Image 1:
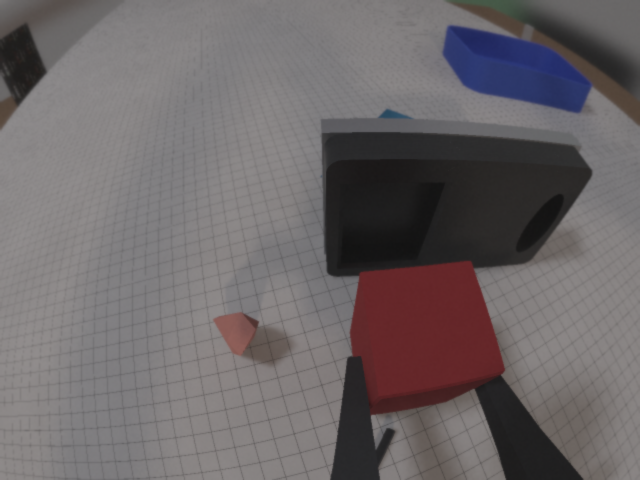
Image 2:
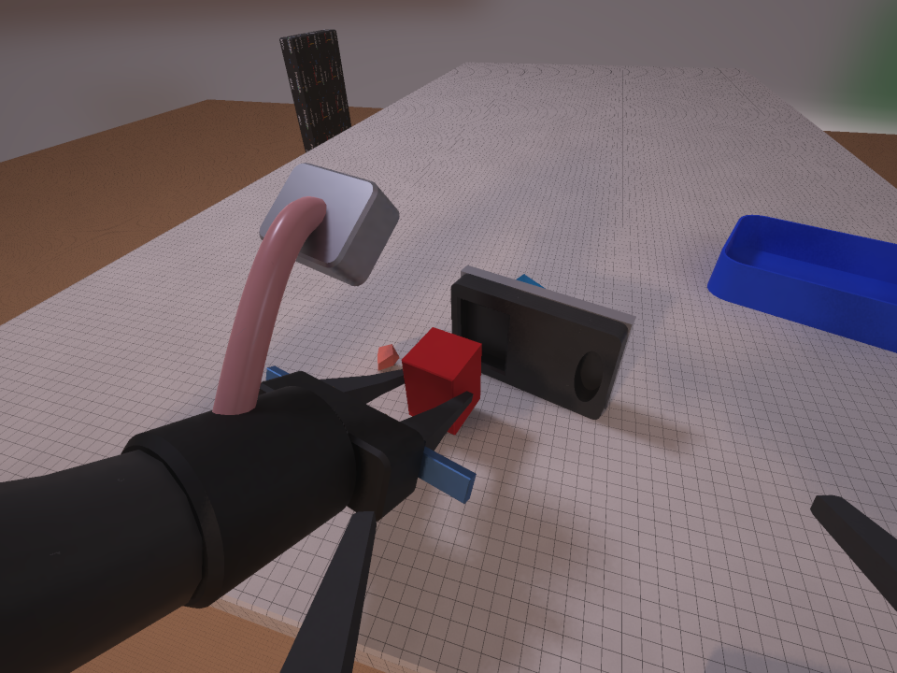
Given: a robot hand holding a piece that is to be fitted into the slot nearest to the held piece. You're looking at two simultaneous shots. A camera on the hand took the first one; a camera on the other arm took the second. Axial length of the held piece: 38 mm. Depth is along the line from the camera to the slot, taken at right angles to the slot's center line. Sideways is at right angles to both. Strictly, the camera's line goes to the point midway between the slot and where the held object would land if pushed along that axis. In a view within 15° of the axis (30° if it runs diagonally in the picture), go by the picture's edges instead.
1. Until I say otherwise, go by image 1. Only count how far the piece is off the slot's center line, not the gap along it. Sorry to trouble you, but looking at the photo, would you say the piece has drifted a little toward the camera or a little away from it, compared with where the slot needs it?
toward
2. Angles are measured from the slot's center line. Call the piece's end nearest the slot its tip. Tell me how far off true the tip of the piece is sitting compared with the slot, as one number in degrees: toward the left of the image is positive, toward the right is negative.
3°
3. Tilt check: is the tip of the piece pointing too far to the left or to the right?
left
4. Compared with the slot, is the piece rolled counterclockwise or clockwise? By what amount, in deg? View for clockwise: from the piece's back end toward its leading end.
0 degrees
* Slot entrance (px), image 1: (388, 231)
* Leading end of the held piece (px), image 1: (402, 301)
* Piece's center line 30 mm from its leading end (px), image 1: (417, 379)
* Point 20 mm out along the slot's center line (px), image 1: (395, 271)
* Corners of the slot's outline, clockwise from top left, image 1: (345, 187), (446, 186), (417, 262), (341, 266)
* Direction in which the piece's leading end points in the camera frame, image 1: [-0.08, -0.79, 0.60]
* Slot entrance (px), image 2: (481, 337)
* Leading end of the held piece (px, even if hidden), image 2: (457, 363)
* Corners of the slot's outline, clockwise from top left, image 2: (459, 299), (507, 316), (503, 373), (459, 355)
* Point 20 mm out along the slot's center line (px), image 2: (468, 352)
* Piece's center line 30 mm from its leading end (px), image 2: (435, 391)
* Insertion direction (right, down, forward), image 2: [0.53, -0.55, 0.64]
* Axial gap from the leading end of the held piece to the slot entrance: 34.2 mm
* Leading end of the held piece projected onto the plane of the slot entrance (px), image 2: (482, 336)
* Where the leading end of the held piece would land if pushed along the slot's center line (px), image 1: (388, 229)
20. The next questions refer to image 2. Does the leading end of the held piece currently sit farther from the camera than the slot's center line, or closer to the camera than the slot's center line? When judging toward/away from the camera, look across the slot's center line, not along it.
Closer
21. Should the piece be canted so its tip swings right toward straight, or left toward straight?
Right
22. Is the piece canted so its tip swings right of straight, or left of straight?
Left
